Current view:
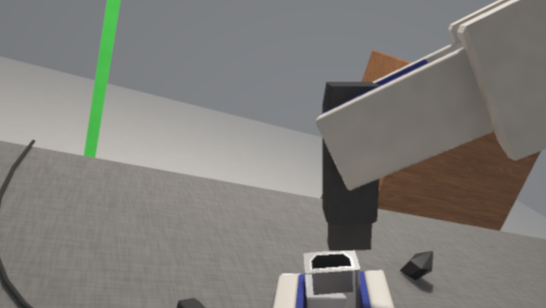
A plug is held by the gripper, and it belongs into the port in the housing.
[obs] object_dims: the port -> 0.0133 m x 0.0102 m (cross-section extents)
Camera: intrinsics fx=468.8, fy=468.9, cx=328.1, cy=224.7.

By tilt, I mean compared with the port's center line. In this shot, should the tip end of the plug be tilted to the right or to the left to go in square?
It should be tilted to the right.
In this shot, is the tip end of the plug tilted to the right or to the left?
It's tilted to the left.
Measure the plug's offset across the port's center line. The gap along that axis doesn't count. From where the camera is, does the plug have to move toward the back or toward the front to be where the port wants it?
back
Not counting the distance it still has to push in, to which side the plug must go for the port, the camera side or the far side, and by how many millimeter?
To the far side, 8 mm.
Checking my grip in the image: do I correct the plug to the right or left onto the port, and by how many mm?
Left, 6 mm
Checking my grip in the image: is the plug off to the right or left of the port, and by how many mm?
Right, 6 mm
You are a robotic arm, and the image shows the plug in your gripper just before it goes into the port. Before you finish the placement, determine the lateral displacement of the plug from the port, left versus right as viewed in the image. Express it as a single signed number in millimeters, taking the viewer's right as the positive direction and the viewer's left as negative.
+6 mm
